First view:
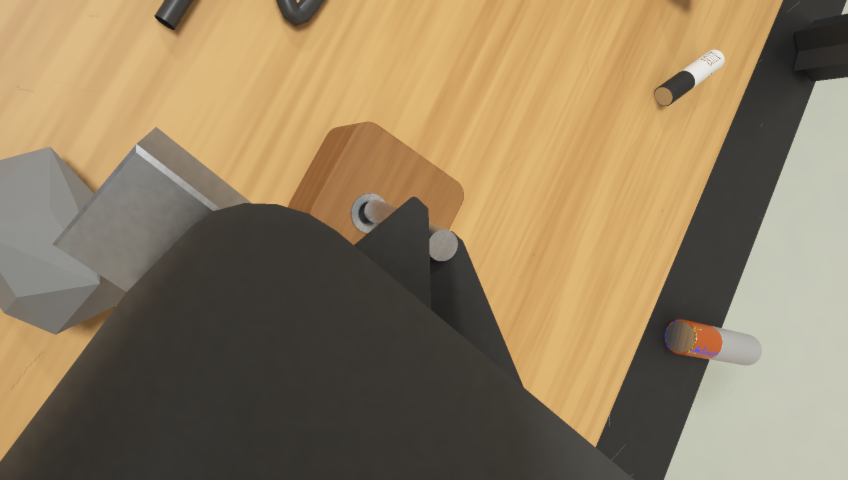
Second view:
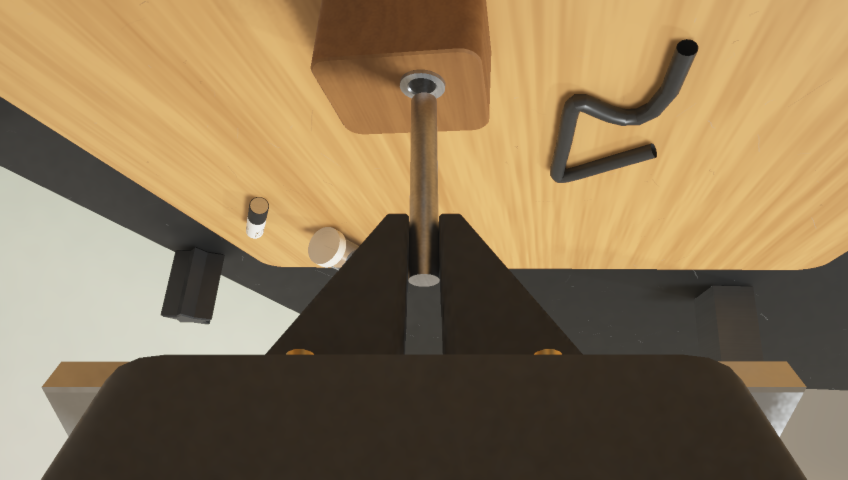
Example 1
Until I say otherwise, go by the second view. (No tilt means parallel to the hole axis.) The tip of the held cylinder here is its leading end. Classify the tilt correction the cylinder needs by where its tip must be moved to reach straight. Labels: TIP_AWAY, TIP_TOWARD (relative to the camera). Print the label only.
TIP_TOWARD

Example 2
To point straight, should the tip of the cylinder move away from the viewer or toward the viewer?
toward

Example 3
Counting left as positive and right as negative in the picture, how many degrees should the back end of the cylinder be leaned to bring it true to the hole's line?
3°

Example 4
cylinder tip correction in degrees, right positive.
3

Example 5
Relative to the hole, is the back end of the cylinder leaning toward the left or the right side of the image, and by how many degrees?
Toward the right side, 3 degrees

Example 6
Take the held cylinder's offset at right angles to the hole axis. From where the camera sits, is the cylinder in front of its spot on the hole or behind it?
behind

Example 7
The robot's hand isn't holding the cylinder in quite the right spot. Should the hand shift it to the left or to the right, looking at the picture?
It should shift it to the left.

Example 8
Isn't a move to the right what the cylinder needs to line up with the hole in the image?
No

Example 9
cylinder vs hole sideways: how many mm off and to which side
0.7 mm, right
